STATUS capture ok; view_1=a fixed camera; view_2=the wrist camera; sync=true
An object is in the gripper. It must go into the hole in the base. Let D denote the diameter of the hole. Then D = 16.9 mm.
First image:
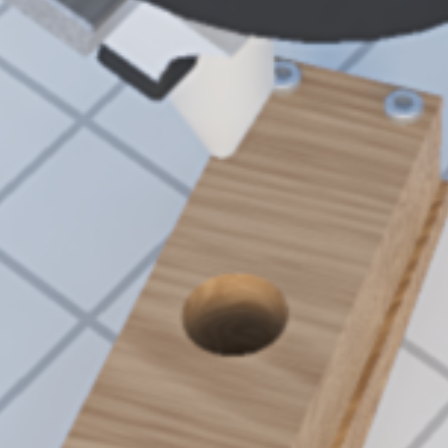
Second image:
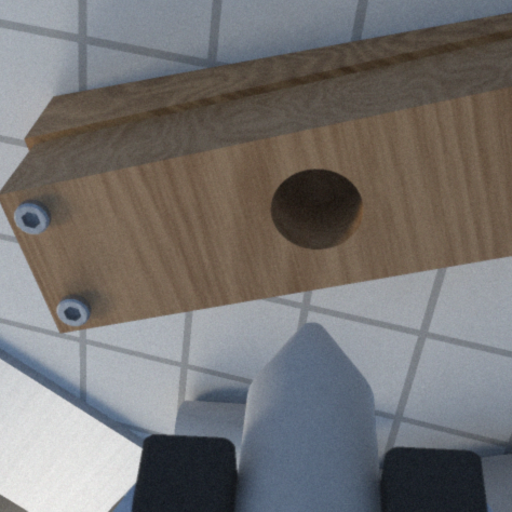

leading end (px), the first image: (221, 147)
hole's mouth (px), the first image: (235, 314)
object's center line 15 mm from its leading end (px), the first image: (219, 76)
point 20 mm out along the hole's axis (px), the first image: (232, 230)
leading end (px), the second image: (312, 333)
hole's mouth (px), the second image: (316, 210)
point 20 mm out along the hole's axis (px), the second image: (315, 270)
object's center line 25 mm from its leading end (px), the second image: (308, 465)
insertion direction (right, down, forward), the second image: [0.08, -0.49, 0.87]
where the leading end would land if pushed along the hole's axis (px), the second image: (315, 204)
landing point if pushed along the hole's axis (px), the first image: (228, 312)
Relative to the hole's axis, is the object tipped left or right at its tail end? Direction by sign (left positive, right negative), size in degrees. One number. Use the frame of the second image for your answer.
0
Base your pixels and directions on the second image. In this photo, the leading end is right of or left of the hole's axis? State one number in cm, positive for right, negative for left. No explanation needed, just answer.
0.0
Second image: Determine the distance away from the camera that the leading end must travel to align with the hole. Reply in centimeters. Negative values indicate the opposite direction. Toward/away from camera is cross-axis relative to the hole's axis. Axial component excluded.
0.1
